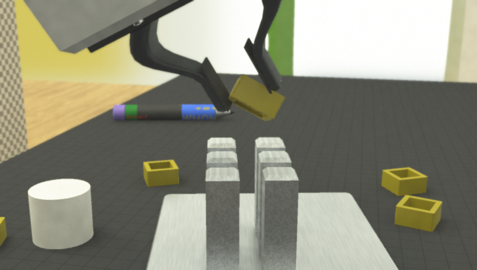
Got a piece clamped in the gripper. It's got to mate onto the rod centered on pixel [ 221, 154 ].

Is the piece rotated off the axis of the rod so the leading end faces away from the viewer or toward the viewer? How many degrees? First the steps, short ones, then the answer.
If it were straight, the piece would be seen about 78° from end-on
It's seen about 97° from end-on
Its top leans 97 - 78 = 19° away from the viewer, so its leading end points toward the viewer
Answer: Toward, 19 deg
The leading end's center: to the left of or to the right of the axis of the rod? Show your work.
Leading end at (249, 109), rod at (221, 154)
Gap along the axis ≈ 25.2 mm
Pushed straight on, it lands at (248, 160)
Its miss has a component of 27.0 px to the right
Scale that way ≈ 2.03 px/mm
Offset = 27.0 / 2.03 = 13.3 mm
Answer: Right
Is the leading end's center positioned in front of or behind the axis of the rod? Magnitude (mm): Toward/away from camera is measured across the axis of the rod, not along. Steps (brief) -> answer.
Leading end at (249, 109), rod at (221, 154)
Gap along the axis ≈ 25.2 mm
Pushed straight on, it lands at (248, 160)
Its miss has a component of 5.6 px toward the viewer
Scale that way ≈ 0.59 px/mm
Offset = 5.6 / 0.59 = 9.5 mm
Answer: In front, 9.5 mm
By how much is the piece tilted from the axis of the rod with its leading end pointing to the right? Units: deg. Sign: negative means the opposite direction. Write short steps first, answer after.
Leading end at (249, 109)
10 mm back along its center line: (259, 91)
If it were straight, that would be at (249, 88)
The difference has a component of 9.9 px to the right
At about 2.11 px/mm, that's 9.9 / 2.11 = 4.7 mm
Its top leans asin(4.7 / 10) = 28° that way, so its leading end points to the left
Answer: -28
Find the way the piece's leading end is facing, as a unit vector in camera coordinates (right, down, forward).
[-0.47, 0.88, -0.06]
